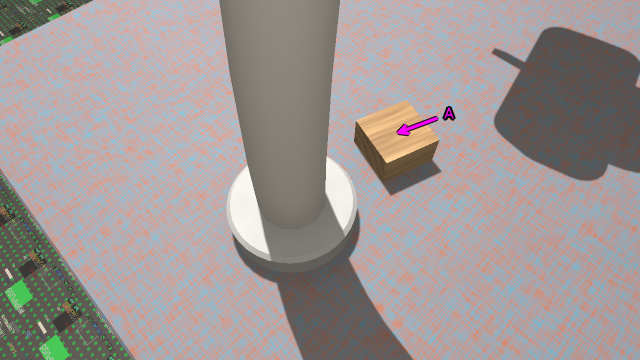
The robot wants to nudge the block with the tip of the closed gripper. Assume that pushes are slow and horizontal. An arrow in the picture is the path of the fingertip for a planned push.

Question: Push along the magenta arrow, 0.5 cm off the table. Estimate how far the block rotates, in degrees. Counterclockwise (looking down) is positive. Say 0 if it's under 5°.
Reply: 19
